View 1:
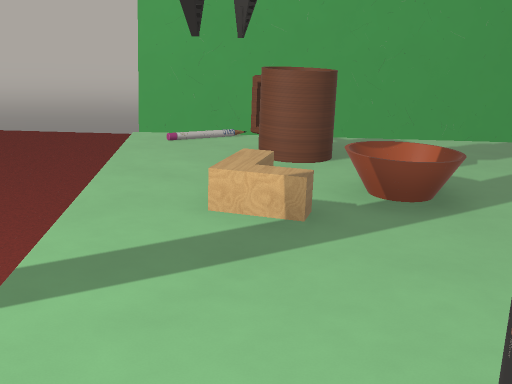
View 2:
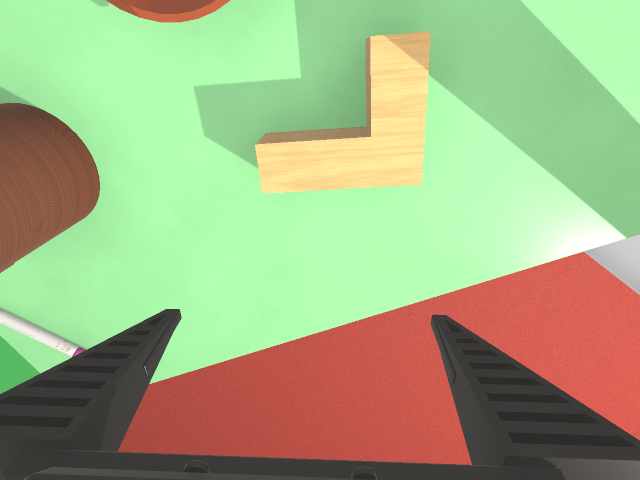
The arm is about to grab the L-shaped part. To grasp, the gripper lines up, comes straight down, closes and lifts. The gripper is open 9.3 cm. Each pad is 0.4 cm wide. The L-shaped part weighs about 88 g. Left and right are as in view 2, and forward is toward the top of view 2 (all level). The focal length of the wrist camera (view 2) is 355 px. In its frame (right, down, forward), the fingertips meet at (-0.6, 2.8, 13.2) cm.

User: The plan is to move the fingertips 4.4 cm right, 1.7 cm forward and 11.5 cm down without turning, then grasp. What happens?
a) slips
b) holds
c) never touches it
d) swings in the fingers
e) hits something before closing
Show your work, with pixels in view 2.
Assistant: Open fingertips: (313, 178) and (461, 179)
Their height above the table: 1.9 cm
Way in: a finger hits the L-shaped part at (311, 188).
Answer: e

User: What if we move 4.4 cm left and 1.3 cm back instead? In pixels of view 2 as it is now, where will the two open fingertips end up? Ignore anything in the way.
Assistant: (76, 336) and (311, 342)

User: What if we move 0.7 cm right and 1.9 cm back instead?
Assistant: (205, 350) and (441, 357)

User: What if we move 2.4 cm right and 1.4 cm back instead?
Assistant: (247, 343) and (488, 349)

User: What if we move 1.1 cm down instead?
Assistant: (191, 295) and (424, 300)

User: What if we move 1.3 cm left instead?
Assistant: (148, 312) and (396, 318)

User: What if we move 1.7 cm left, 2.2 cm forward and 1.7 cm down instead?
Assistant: (144, 239) and (384, 243)

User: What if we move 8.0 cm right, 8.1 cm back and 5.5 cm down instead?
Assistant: (369, 364) and (525, 368)
